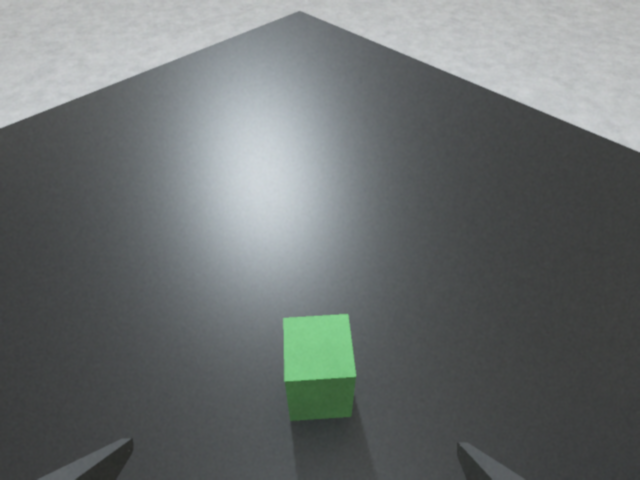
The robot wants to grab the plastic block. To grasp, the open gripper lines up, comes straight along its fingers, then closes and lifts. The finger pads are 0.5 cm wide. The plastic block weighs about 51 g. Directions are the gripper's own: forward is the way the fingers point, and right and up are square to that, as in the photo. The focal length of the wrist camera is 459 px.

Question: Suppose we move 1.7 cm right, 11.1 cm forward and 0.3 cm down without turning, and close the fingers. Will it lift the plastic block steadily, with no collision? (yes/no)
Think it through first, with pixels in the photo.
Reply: Open fingertips: (242, 355) and (430, 356)
Their height above the table: 0.9 cm
Way in: clear.
The fingers overlap it by 5.1 cm from their tips.
Width at the pads: 3.3 cm
Once gripped, the pads press on it head-on.
Weight: about 51 g
Center of mass: (318, 368)
The pads can hold that.
Answer: yes
